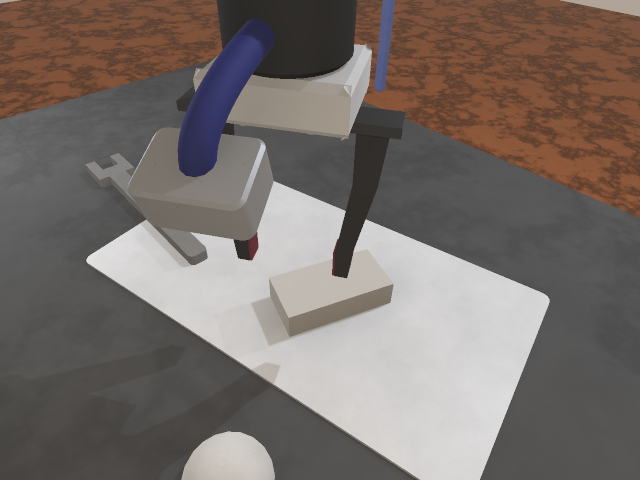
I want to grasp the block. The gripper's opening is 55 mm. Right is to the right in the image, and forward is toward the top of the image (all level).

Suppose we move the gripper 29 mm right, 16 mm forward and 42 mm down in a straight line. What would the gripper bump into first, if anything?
Nothing
